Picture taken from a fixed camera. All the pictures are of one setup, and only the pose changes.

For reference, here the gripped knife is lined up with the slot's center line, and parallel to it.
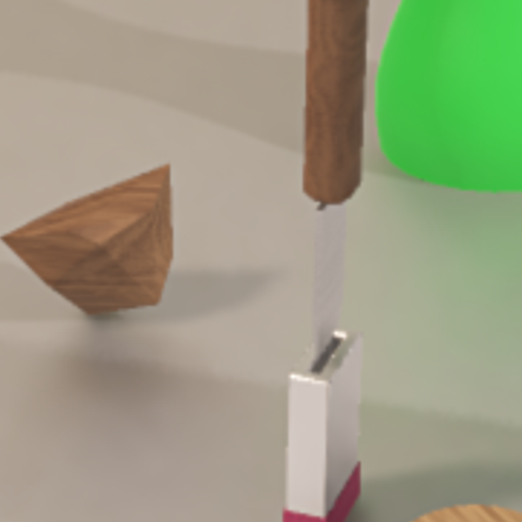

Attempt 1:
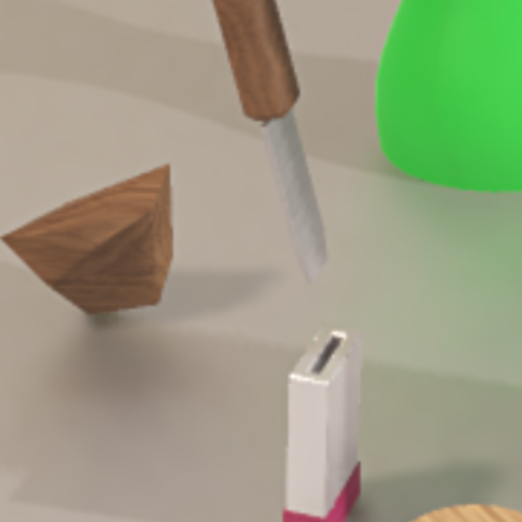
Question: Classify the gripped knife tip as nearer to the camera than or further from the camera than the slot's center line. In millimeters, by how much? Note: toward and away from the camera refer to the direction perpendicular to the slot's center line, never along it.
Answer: nearer, 2.3 mm

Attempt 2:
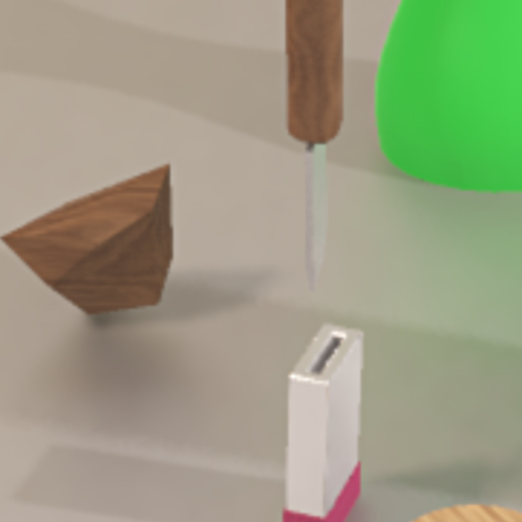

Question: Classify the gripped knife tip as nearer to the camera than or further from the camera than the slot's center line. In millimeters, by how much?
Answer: further, 6.4 mm

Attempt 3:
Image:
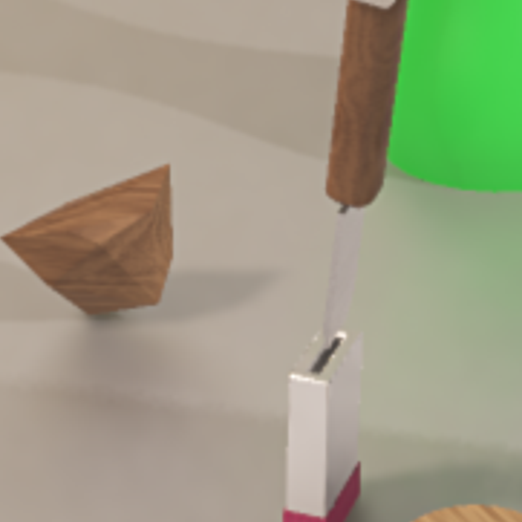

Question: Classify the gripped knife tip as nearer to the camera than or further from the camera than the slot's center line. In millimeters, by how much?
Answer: nearer, 0.9 mm

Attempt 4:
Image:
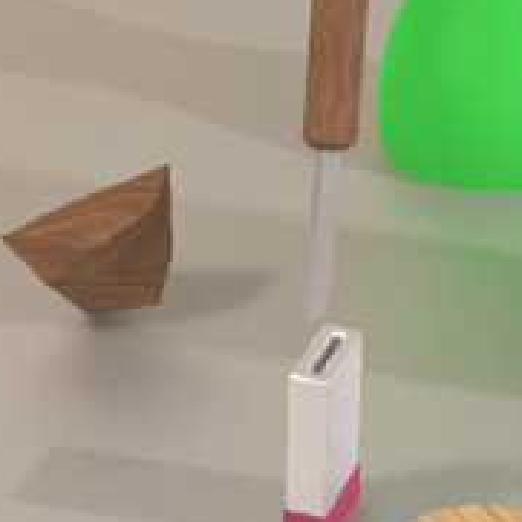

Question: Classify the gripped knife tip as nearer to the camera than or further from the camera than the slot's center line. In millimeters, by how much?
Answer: nearer, 4.6 mm

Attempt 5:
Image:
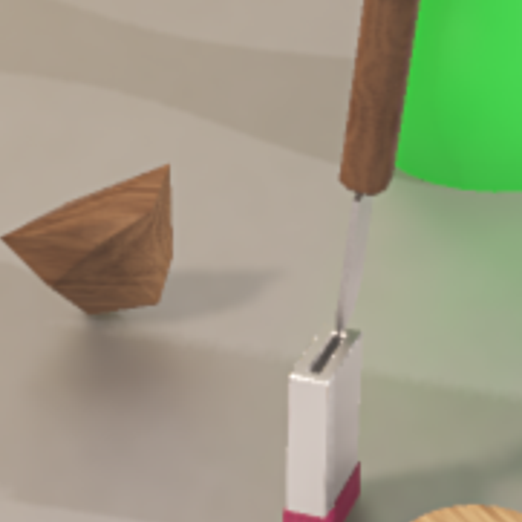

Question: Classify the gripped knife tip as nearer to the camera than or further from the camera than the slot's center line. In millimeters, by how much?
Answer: further, 12.2 mm

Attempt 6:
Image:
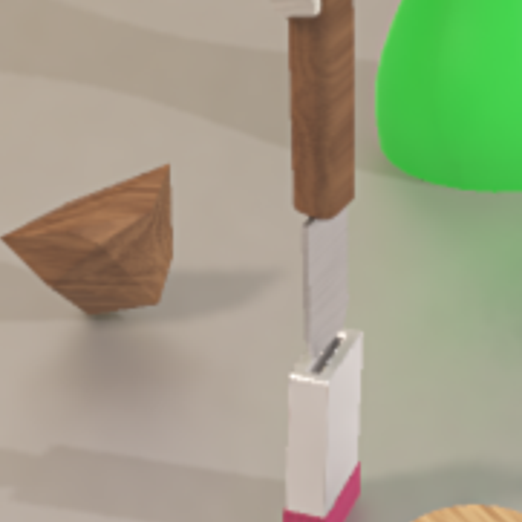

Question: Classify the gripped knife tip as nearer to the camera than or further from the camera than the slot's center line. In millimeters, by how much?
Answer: further, 0.1 mm

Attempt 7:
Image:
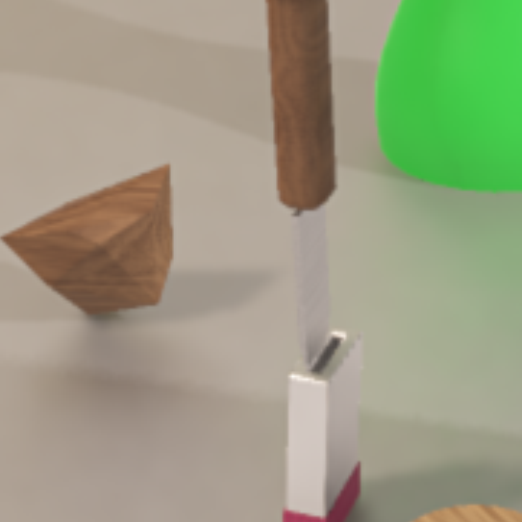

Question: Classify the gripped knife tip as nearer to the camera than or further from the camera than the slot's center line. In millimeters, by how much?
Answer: nearer, 5.0 mm
